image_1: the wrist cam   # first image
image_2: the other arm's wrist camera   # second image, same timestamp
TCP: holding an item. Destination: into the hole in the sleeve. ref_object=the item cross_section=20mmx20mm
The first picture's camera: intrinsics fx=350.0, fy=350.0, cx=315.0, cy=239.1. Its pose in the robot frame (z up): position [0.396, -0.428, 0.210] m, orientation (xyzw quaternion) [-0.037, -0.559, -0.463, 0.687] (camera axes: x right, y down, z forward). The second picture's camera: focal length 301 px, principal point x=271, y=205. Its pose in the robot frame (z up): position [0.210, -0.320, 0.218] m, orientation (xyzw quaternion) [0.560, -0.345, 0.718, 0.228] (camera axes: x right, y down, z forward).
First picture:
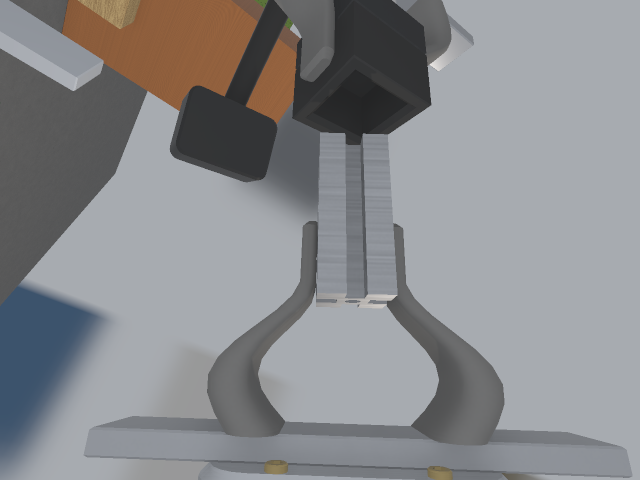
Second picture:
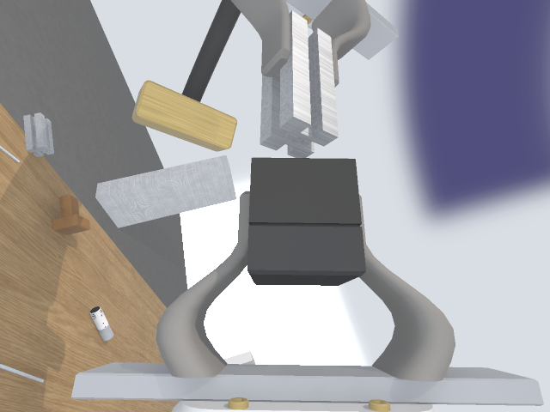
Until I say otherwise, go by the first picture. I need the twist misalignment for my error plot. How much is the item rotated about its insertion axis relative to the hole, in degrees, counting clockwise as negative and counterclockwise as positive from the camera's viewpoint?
34°

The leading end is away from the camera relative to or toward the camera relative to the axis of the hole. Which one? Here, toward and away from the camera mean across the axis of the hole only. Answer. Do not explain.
Away
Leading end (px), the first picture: x=350, y=153
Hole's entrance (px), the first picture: x=359, y=112
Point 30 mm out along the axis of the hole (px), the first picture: x=360, y=195
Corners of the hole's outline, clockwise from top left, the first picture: x=312, y=117, x=356, y=76, x=408, y=108, x=362, y=141
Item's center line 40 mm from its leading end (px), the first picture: x=352, y=273
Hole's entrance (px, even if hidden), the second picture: x=298, y=179
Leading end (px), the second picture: x=298, y=140
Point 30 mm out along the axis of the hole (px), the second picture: x=297, y=109
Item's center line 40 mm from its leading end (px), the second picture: x=296, y=56
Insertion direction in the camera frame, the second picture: [-0.01, 0.94, -0.34]
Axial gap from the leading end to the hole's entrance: 13.3 mm
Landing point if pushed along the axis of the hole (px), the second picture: x=299, y=174
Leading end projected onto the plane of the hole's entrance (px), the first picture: x=350, y=119

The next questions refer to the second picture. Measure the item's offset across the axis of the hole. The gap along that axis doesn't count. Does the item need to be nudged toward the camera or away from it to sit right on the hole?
Away from it

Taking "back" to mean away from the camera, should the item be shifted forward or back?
back
